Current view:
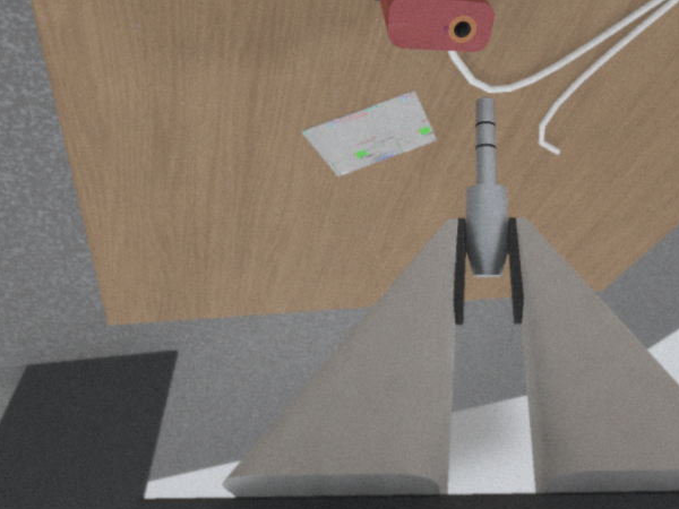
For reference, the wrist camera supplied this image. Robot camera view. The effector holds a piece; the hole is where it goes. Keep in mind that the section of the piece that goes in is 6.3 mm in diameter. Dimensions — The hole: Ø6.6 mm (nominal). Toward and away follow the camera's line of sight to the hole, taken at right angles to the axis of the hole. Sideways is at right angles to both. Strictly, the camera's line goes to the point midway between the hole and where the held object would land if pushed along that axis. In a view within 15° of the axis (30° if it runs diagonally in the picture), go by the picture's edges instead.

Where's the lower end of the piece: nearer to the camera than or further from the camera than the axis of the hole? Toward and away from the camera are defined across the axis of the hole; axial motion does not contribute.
Further

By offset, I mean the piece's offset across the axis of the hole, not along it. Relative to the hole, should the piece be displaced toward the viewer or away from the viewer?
Toward the viewer

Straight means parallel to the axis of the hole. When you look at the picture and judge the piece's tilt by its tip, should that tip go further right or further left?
The tip should go further left.

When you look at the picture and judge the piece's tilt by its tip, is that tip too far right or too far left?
The tip is too far right.

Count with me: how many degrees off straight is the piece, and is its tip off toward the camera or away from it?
16 degrees, toward the camera.

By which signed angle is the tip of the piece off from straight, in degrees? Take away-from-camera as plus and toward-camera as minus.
-16°
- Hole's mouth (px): [462, 29]
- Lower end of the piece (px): [485, 100]
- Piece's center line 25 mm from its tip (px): [486, 173]
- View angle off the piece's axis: 60°
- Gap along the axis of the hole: 31.9 mm
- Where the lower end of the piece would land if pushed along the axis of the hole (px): [461, 49]
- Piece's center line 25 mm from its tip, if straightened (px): [510, 153]
